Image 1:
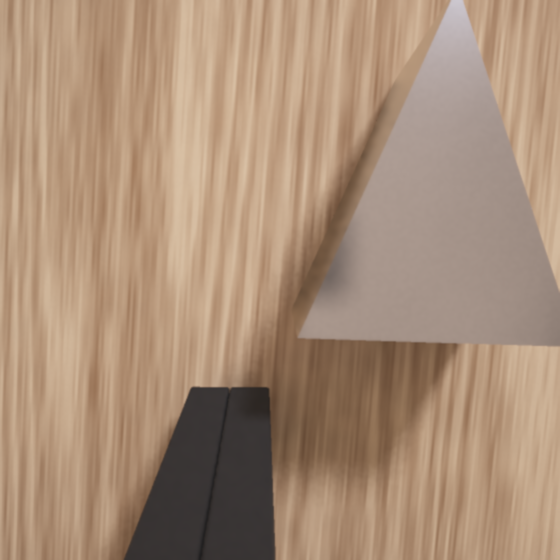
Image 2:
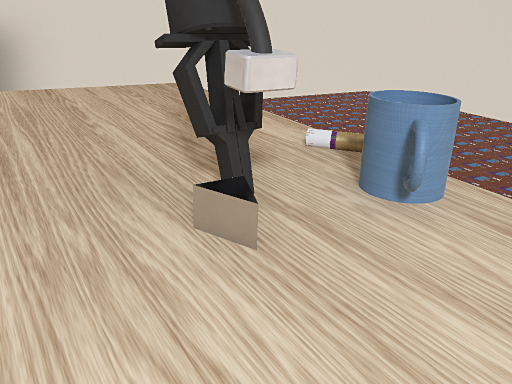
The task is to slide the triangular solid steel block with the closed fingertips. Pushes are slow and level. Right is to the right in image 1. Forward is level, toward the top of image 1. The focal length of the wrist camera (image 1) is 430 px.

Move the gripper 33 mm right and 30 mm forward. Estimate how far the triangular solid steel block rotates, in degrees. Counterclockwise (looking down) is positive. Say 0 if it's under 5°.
0
